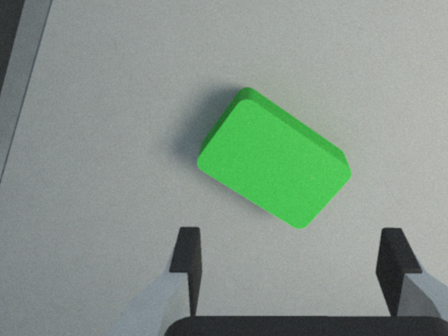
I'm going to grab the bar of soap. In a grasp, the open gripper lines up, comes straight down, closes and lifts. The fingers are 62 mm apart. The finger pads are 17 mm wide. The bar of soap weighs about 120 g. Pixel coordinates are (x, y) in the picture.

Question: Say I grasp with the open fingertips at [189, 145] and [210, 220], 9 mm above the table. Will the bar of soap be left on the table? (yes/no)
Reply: yes
